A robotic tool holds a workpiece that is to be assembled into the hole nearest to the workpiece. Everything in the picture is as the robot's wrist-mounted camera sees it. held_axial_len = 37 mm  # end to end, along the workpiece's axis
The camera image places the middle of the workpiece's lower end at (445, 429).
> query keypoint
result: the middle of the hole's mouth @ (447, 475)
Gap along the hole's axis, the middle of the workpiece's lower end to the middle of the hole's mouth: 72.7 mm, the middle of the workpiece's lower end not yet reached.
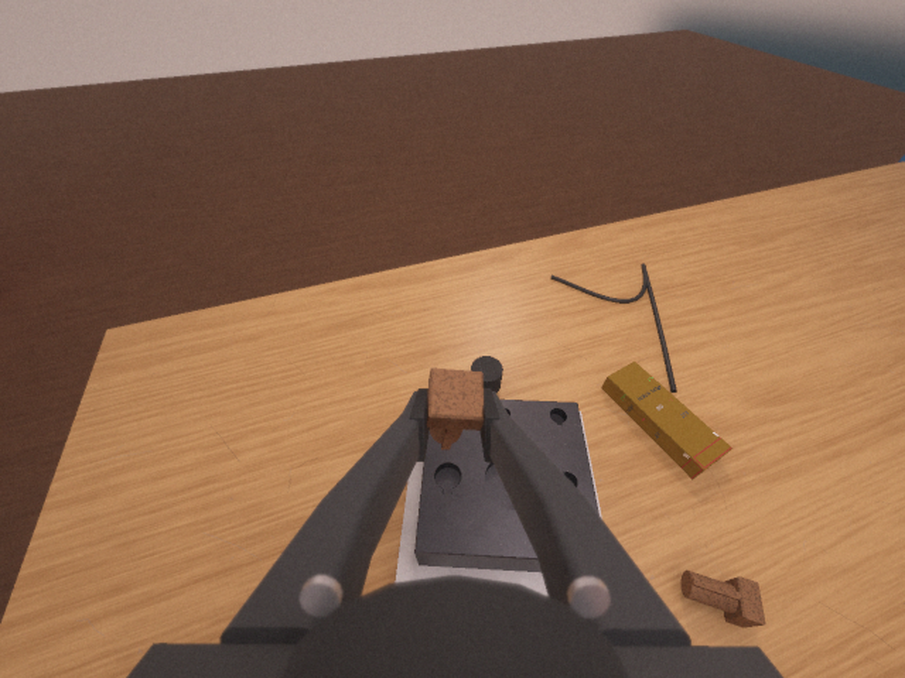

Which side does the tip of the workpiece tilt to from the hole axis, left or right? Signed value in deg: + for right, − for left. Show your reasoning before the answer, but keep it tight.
Tip at (445, 429)
30 mm back along its center line: (454, 400)
If it were straight, that would be at (444, 394)
The difference has a component of 10.0 px right
At about 2.44 px/mm, that's 10.0 / 2.44 = 4.1 mm
Its top leans asin(4.1 / 30) = 8° that way, so its tip points left
Answer: -8

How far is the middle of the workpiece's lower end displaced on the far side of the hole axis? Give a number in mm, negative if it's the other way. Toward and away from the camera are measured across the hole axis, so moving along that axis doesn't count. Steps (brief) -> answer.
Tip at (445, 429), hole at (447, 475)
Gap along the axis ≈ 72.7 mm
Pushed straight in, it lands at (447, 484)
Its miss has a component of 9.3 px closer to the camera
Scale that way ≈ 1.62 px/mm
Offset = 9.3 / 1.62 = 5.7 mm
Answer: -5.7

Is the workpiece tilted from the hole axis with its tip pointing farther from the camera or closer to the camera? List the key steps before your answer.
If it were straight, the workpiece would be seen about 27° from end-on
It's seen about 23° from end-on
Its top leans 27 - 23 = 4° closer to the camera, so its tip points farther from the camera
Answer: farther
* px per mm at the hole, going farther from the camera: 1.6
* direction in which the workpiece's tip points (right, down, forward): [-0.14, 0.59, 0.80]
